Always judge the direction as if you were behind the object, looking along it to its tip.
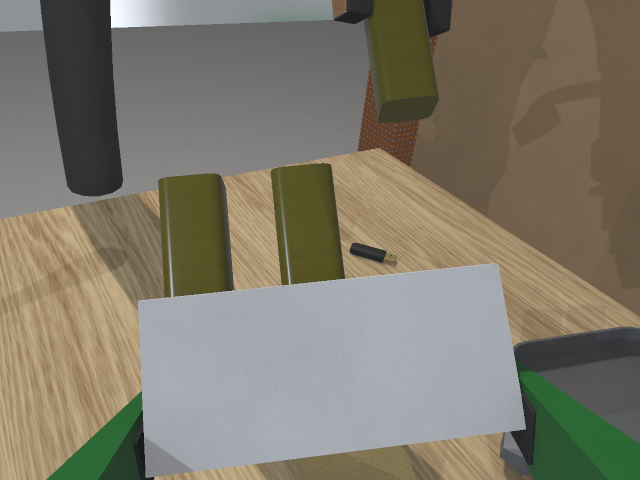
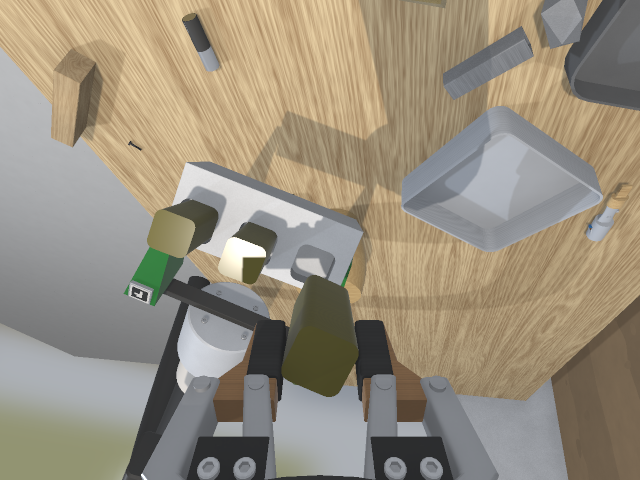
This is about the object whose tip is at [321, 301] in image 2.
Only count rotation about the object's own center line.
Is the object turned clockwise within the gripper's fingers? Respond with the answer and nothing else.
Yes
